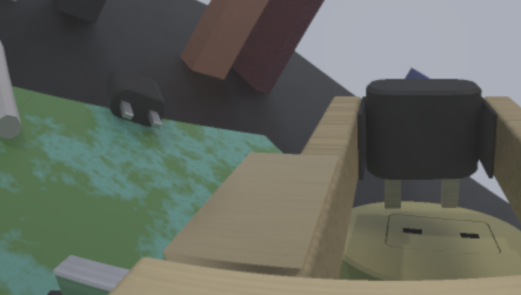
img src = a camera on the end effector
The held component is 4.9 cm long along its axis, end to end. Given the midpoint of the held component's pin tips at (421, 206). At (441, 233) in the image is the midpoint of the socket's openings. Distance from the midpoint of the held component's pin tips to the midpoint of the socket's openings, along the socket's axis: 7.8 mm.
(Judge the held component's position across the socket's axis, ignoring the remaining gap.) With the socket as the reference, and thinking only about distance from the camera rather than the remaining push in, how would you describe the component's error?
Further from the camera than the target
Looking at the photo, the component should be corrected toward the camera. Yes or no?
Yes
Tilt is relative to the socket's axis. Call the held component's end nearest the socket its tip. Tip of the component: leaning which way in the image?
Right
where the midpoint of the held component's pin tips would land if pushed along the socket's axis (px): (418, 224)
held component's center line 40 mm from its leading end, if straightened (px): (433, 106)
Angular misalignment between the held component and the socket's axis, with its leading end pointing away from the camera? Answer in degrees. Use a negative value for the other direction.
+8
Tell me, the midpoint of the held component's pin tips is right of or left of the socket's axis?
left
